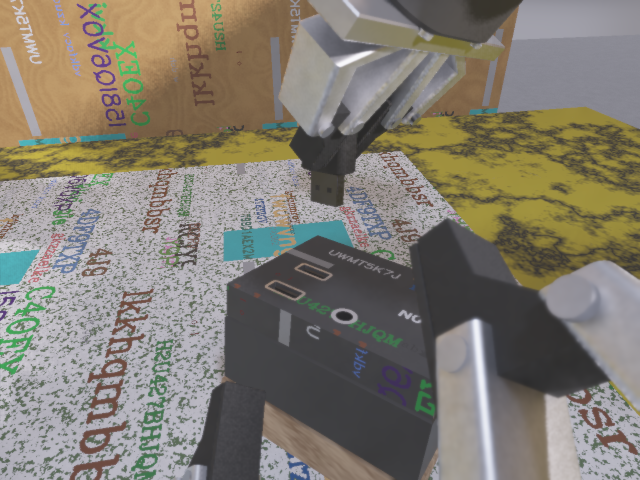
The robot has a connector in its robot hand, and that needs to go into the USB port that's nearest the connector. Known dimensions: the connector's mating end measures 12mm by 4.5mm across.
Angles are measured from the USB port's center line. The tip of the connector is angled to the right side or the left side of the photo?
It is angled to the right side.
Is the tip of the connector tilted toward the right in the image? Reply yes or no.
yes
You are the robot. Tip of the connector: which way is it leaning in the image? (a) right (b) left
a
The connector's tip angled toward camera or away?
toward
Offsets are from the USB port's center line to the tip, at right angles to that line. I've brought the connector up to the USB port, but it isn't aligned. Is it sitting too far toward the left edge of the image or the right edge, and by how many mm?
The right edge, 2.4 mm
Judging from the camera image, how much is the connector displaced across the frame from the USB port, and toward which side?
2.4 mm toward the right
